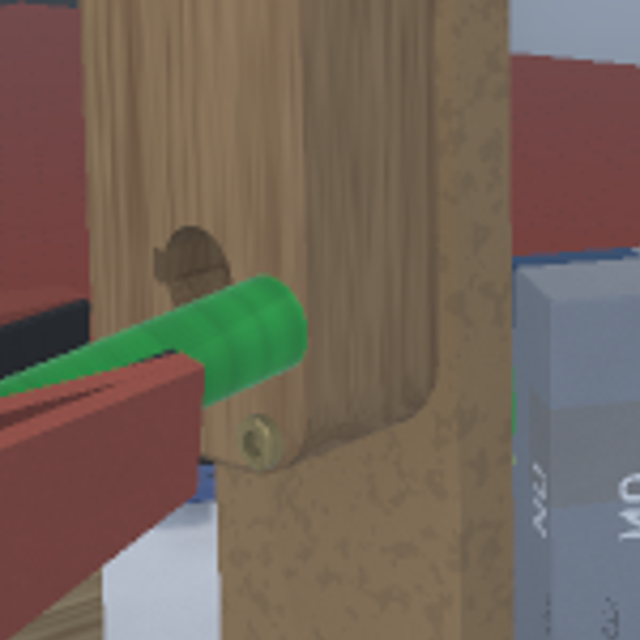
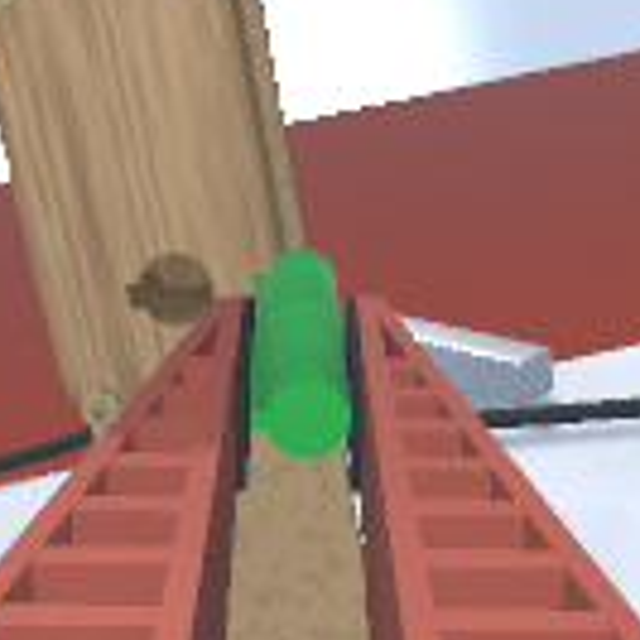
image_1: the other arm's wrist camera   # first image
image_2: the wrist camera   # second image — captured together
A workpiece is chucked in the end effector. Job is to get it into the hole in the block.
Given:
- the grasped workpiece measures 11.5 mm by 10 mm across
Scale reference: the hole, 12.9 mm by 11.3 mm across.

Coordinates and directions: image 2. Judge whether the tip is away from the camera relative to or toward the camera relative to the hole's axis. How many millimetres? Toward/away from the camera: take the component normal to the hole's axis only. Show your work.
Image 2: tip at (300, 282), hole at (175, 290)
Image 1: tip at (272, 322), hole at (197, 276)
Let g be the gap along the axis, d the offset away from image 2's camera, and s the offset to the right in image 2
s ≈ 17.5 mm
In image 2 it looks -6.0 mm out along the axis: 0.35 g + 0.93 d - 0.12 s = -6.0
In image 1 it looks -6.1 mm out along the axis: 0.78 g + 0.42 d - 0.48 s = -6.1
Solving: g = 6.5 mm, d = -6.7 mm
=> 6.7 mm toward

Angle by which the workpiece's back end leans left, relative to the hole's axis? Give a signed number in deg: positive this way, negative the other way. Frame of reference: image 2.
-2

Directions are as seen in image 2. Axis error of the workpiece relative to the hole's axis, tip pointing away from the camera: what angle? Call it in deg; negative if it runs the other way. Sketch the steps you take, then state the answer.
If it were straight, the workpiece would be seen about 19° from end-on
It's seen about 23° from end-on
Its back end leans 23 - 19 = 4° away from the camera, so its tip points toward the camera
=> -4

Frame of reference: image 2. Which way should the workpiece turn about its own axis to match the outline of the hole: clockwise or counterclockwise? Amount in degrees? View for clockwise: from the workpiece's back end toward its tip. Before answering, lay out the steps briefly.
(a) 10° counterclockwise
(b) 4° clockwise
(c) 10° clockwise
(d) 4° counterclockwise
Across its tip, its midline runs from (259, 282) to (341, 282)
Matched to the hole, that would run from (260, 289) to (340, 275)
So it's rolled about 10° clockwise
=> a
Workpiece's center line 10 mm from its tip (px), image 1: (200, 353)
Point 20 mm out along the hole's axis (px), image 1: (51, 319)
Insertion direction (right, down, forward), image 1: [0.69, -0.12, 0.71]
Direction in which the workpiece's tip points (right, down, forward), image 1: [0.67, -0.19, 0.71]
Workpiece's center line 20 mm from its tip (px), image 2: (303, 343)
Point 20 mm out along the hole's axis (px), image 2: (161, 340)
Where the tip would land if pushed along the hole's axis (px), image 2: (300, 268)
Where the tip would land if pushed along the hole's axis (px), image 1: (317, 307)
